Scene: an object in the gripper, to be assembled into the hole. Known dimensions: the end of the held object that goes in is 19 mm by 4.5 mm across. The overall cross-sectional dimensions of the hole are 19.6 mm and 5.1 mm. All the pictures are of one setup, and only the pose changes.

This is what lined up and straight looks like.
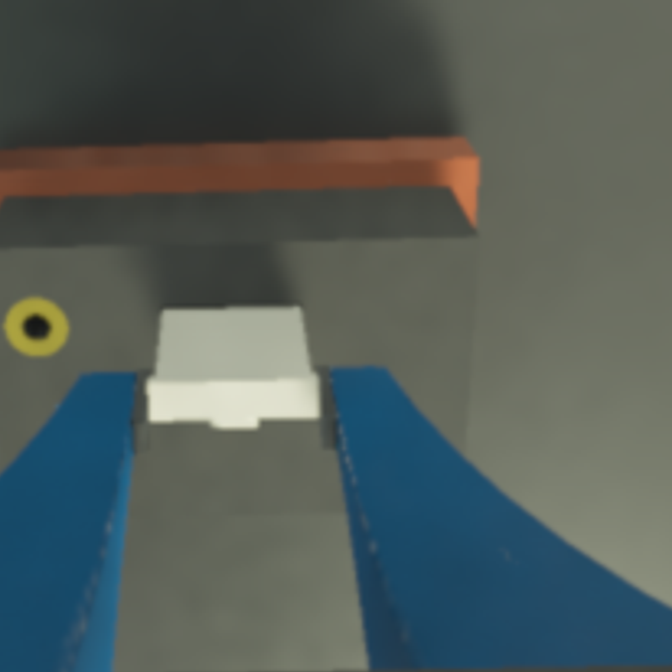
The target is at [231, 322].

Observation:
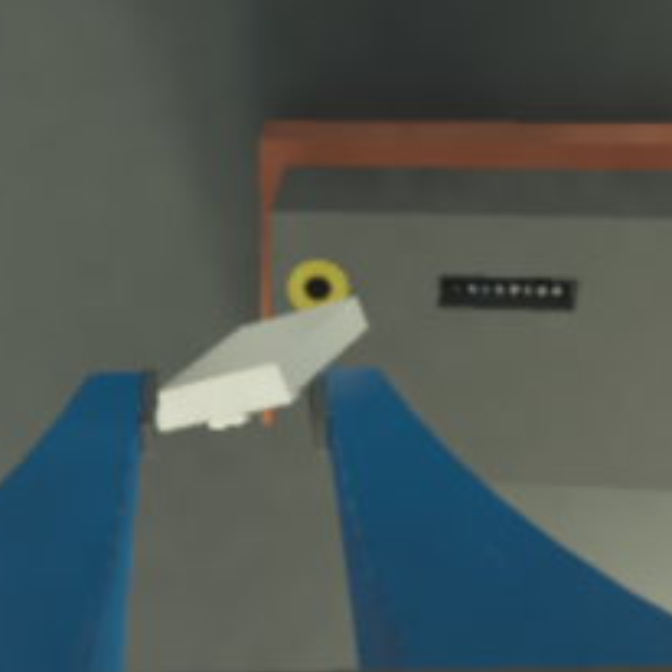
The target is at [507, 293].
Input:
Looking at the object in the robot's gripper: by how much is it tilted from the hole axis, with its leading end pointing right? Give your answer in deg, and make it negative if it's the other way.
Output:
22

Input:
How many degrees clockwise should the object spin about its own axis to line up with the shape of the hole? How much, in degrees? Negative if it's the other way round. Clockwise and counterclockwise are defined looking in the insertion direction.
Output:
24

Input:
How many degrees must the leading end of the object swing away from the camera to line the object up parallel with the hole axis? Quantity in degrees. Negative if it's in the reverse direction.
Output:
0

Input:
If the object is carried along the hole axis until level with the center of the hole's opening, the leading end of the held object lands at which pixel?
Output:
[311, 288]

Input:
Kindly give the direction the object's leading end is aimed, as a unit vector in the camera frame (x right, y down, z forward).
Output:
[0.50, -0.40, 0.77]
